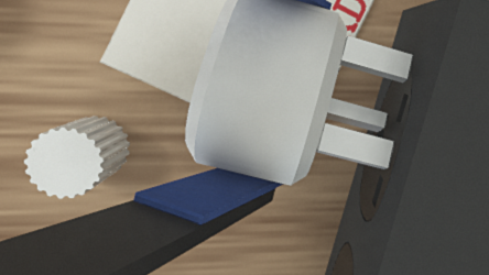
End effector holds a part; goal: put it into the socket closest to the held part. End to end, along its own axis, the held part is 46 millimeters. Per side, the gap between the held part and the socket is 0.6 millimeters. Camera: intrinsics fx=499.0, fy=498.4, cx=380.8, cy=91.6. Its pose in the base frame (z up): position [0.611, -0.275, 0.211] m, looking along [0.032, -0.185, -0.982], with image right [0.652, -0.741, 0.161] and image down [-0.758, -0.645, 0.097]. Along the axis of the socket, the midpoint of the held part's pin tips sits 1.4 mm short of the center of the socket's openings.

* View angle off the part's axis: 78.8°
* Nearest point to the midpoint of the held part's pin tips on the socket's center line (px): [378, 141]
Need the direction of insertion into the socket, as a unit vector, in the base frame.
[0.42, -0.91, 0.00]
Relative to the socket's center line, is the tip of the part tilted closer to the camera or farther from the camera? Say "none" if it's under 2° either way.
none
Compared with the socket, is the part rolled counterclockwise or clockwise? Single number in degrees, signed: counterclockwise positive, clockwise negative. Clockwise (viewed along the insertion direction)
19.1
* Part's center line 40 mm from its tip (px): [236, 76]
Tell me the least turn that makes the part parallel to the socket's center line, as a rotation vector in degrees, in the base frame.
[1, 0, 0]
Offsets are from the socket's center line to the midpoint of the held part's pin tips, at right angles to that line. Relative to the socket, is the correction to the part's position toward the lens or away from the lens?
Away from the lens
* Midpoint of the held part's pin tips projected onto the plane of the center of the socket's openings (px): [395, 119]
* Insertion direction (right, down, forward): [0.95, 0.27, 0.18]
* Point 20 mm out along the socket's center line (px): [312, 123]
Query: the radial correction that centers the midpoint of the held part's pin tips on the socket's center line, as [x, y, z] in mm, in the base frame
[-6.8, -3.1, -6.2]
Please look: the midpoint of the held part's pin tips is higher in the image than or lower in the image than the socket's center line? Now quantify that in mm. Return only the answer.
Higher, 6.6 mm
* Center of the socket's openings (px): [383, 142]
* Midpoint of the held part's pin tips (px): [390, 118]
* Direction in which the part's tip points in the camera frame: [0.95, 0.27, 0.16]
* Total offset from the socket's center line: 9.7 mm
